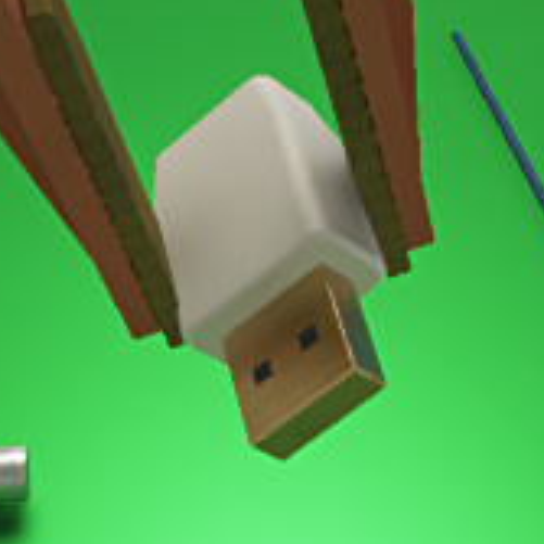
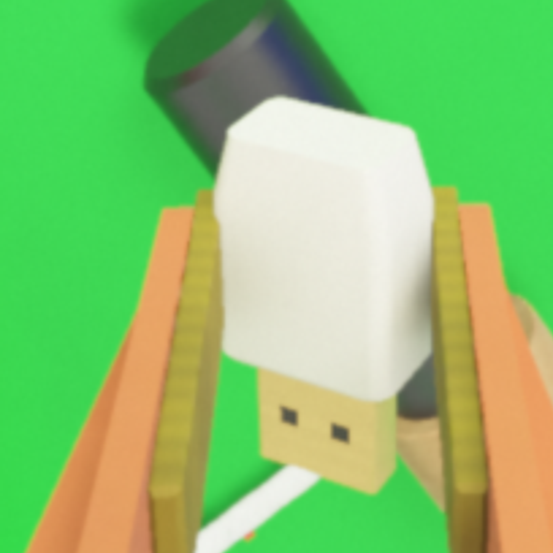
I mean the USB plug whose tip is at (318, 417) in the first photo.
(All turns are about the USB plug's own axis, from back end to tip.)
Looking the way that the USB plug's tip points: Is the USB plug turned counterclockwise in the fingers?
No

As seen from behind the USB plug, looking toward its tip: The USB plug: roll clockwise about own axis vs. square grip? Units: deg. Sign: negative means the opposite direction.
29

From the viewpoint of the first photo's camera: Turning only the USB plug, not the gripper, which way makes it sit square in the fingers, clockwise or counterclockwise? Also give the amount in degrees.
Clockwise, 29°
